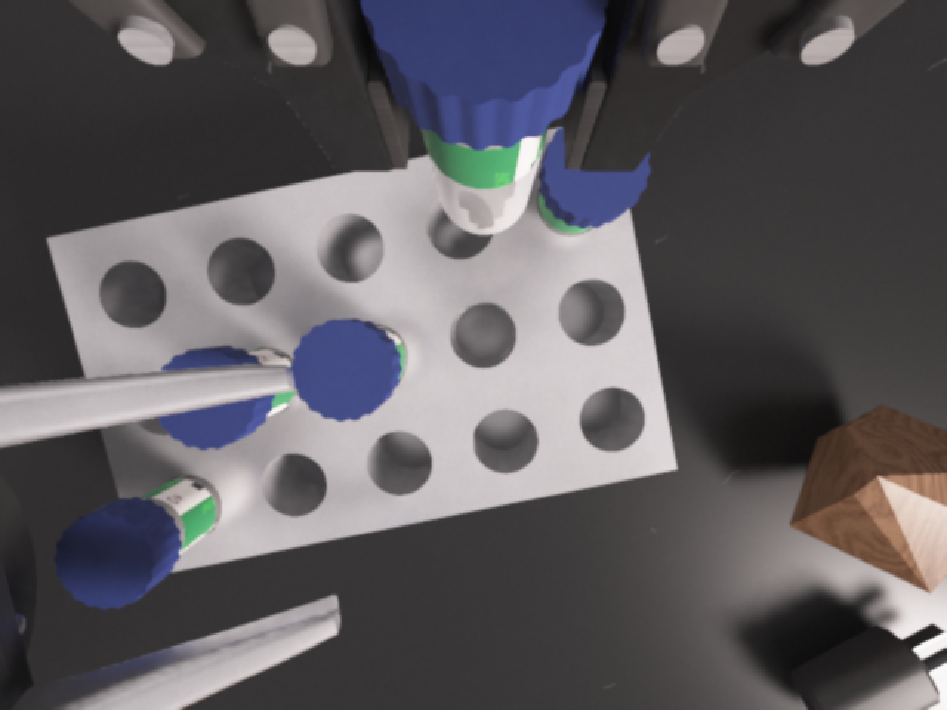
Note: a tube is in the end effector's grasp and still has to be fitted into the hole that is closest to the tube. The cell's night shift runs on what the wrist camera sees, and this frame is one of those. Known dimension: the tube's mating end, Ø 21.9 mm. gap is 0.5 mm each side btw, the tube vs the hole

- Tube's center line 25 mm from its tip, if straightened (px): (483, 159)
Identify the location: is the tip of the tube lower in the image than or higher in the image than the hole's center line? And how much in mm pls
0.6 mm higher
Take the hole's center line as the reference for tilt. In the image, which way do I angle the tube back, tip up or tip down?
Tip up
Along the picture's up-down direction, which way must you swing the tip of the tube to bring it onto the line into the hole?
Upward
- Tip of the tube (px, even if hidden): (484, 191)
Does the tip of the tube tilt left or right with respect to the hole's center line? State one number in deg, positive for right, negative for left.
0
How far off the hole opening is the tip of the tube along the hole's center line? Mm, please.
Unclear from nearly end-on: probably 36 to 53 mm. A side view would settle it.
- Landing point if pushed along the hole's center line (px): (484, 223)
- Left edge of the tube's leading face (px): (444, 191)
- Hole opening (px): (460, 225)
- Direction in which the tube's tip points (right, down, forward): [-0.01, 0.00, 1.00]
